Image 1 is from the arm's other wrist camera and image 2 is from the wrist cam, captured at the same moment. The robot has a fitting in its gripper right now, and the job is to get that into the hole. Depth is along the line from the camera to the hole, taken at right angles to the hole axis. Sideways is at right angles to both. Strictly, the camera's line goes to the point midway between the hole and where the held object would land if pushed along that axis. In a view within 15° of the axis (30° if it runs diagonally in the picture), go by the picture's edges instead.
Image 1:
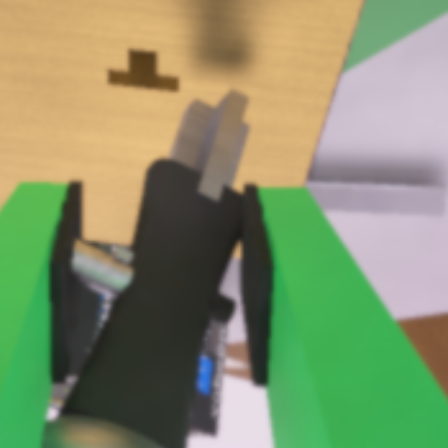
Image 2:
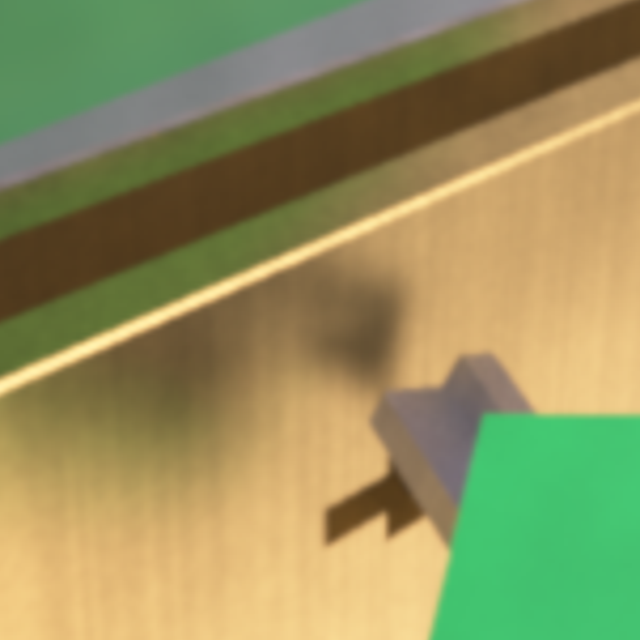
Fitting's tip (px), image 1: (227, 107)
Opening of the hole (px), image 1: (143, 70)
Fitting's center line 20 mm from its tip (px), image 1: (184, 238)
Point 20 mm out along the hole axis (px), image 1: (120, 210)
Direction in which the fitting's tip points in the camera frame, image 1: [0.28, -0.75, 0.60]
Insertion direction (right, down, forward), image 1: [0.12, -0.85, 0.51]
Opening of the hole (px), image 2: (379, 497)
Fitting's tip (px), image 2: (421, 399)
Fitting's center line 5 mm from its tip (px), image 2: (456, 452)
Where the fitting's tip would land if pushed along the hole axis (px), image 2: (391, 371)
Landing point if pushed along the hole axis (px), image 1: (229, 83)
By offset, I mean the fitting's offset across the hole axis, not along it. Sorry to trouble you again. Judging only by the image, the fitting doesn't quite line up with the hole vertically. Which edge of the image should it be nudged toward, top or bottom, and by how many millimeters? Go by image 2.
Bottom, 6.9 mm
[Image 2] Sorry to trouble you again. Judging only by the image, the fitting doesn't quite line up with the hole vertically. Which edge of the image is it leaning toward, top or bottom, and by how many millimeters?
Top, 6.9 mm
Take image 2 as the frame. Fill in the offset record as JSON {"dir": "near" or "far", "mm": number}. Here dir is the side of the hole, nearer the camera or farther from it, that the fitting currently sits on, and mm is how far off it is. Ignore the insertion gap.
{"dir": "near", "mm": 9.2}
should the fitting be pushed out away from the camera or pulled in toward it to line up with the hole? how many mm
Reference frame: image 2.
pushed out away from the camera, 9.2 mm
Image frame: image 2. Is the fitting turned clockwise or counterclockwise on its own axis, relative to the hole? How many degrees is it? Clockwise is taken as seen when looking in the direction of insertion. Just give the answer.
Clockwise, 21 degrees
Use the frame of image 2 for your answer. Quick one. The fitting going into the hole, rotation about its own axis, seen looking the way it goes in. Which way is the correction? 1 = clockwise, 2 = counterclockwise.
2
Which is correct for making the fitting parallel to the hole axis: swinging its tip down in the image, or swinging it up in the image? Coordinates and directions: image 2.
Down
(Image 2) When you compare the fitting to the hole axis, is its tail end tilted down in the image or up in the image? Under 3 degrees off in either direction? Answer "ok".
Down
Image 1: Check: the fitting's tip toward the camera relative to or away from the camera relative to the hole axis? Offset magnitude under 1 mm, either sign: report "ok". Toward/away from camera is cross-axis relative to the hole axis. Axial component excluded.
ok
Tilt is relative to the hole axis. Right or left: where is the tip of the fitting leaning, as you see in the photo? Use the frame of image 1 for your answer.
right
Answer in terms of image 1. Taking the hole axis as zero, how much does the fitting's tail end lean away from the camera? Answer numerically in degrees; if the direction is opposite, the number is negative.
-7
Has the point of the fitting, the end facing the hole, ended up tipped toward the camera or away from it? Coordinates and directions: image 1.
Away from it
